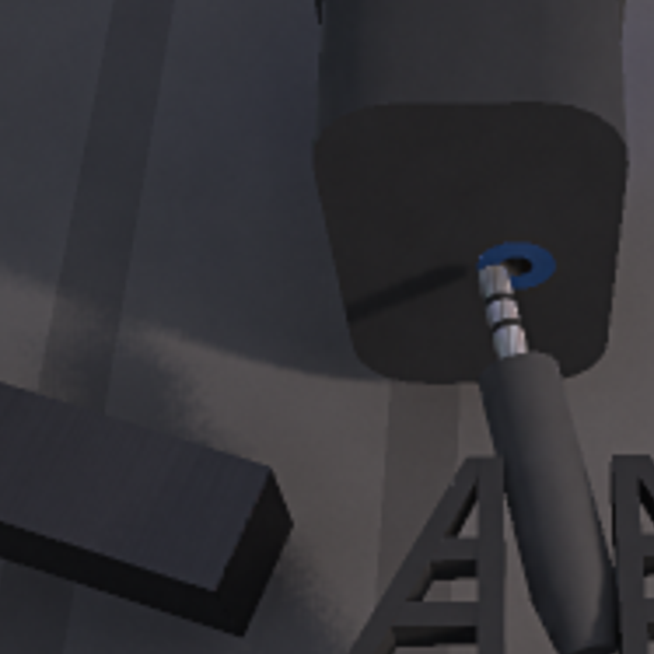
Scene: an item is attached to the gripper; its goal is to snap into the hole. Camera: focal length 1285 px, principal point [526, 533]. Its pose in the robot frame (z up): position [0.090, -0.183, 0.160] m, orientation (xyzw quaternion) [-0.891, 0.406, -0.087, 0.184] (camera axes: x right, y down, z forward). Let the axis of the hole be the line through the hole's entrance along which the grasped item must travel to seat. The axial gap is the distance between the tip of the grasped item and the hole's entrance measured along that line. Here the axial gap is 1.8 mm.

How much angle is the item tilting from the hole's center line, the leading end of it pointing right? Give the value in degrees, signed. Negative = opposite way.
-12

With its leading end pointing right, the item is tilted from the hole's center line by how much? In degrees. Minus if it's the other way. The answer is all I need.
-12

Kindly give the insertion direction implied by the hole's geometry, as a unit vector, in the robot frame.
[0.74, 0.67, 0.00]

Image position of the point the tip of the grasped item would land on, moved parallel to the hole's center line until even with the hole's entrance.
[491, 257]

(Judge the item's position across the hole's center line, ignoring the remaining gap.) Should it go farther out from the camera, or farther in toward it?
Farther out from the camera, 1.7 mm.

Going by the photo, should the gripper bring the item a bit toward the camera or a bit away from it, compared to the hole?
A bit away from the camera, 1.7 mm.

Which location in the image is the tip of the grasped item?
[491, 270]

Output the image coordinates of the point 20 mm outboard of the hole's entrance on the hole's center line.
[518, 416]

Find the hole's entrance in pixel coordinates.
[516, 266]

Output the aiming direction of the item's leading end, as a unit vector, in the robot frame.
[0.59, 0.81, 0.01]

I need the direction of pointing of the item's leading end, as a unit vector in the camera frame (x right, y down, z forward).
[-0.22, -0.90, 0.38]
